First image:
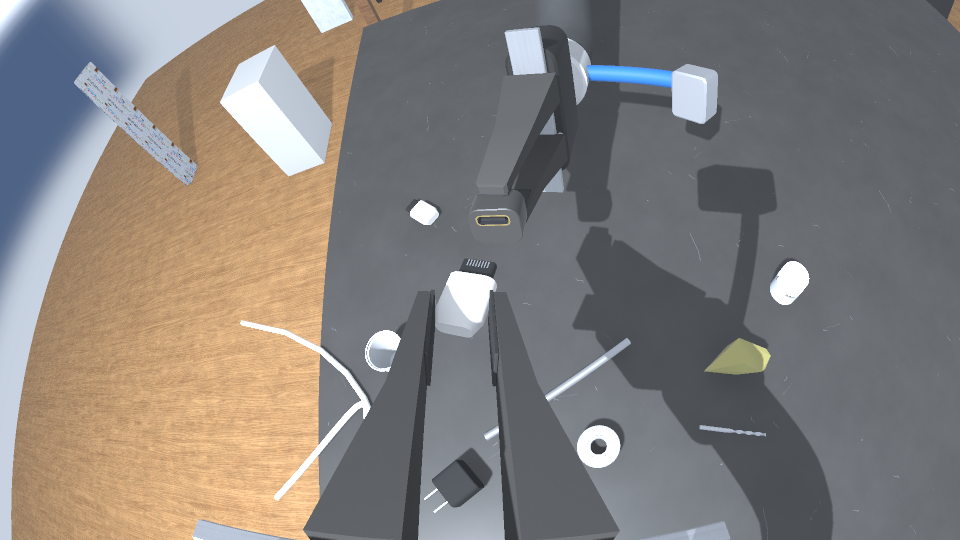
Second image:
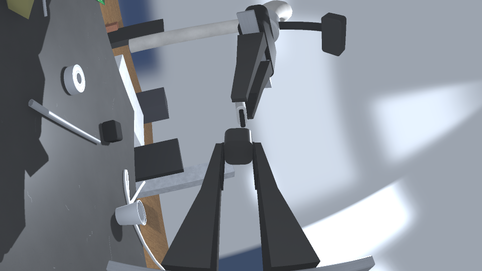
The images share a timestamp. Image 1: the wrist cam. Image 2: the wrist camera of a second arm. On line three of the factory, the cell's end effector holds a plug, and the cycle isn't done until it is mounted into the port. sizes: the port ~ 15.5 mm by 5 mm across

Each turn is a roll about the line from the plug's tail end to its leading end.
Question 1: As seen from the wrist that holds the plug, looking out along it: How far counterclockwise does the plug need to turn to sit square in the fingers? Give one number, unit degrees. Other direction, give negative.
-11
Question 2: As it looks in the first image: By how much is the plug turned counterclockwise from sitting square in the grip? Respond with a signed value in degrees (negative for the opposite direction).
11
